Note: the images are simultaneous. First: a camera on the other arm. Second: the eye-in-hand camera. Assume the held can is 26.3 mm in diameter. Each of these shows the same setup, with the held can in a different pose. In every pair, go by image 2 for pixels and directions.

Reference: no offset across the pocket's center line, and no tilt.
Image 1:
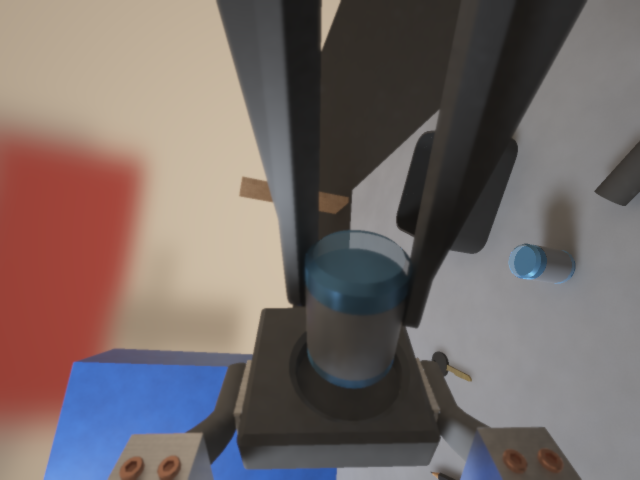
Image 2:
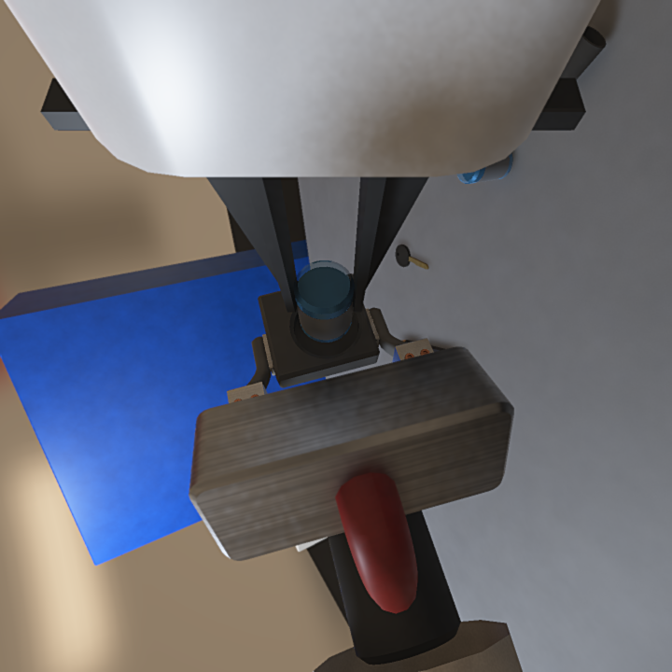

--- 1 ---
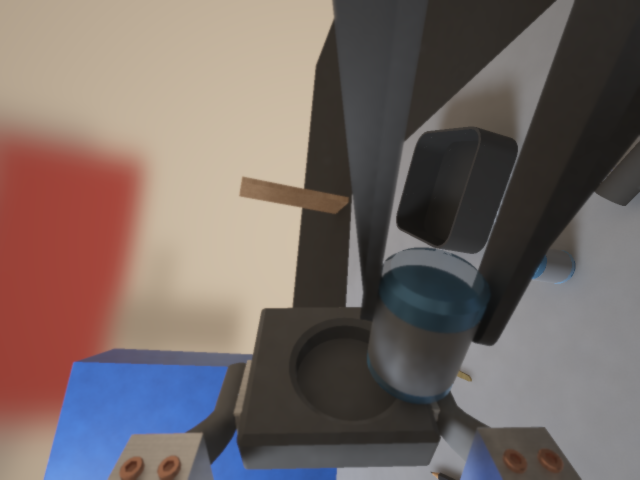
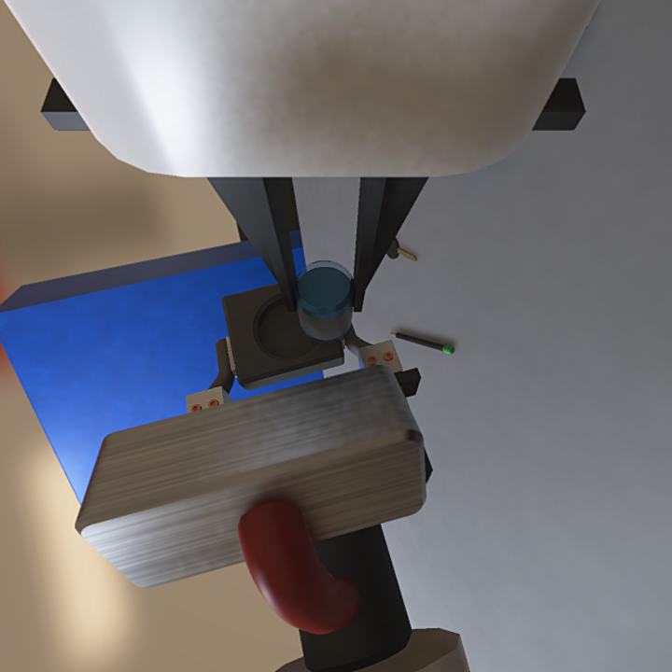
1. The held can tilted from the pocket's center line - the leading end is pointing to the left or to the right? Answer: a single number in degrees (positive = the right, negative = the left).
-2
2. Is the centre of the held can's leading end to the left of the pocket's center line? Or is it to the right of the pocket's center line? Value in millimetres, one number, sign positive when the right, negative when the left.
18.5
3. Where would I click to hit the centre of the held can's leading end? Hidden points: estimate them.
[325, 319]
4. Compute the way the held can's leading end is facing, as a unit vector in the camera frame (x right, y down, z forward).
[0.00, 0.37, 0.93]
